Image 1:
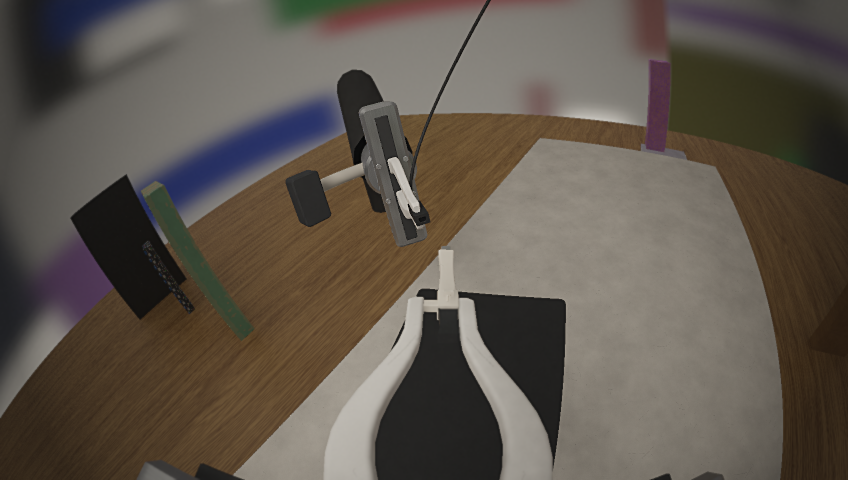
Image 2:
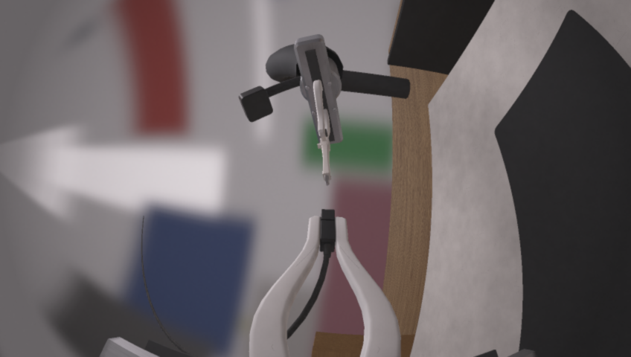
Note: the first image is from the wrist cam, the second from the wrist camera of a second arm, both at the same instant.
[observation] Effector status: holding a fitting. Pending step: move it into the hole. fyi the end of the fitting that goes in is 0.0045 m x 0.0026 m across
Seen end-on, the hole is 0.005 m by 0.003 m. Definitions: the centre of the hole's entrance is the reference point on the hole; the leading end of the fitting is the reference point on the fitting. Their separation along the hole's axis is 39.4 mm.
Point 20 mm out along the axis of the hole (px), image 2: [327, 196]
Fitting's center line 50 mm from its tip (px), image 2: [325, 142]
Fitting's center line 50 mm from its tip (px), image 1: [447, 310]
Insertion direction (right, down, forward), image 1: [-0.24, -0.45, 0.86]
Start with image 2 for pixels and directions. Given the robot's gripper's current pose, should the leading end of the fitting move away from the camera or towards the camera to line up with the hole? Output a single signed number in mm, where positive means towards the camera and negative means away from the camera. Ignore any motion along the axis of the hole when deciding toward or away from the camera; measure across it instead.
2.9
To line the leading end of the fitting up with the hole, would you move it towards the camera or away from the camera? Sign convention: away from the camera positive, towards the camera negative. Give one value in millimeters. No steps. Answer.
-2.9
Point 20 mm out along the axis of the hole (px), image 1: [430, 233]
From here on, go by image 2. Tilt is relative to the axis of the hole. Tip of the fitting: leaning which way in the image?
Right
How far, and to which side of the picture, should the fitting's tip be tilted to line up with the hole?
2° to the left
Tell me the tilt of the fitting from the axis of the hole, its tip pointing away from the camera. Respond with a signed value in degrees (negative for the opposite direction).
16
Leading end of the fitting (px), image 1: [445, 247]
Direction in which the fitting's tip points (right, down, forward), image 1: [0.04, -0.47, 0.88]
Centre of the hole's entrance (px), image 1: [422, 219]
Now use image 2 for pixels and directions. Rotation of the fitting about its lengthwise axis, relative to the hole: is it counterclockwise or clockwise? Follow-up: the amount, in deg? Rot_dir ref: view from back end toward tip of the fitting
Can't tell exactly from this view: probably between 36° clockwise and 3° clockwise. A closer look or another angle would help.
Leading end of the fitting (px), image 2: [327, 184]
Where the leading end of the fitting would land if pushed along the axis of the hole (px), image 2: [327, 219]
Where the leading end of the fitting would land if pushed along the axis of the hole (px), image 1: [426, 217]
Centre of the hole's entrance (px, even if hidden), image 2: [327, 215]
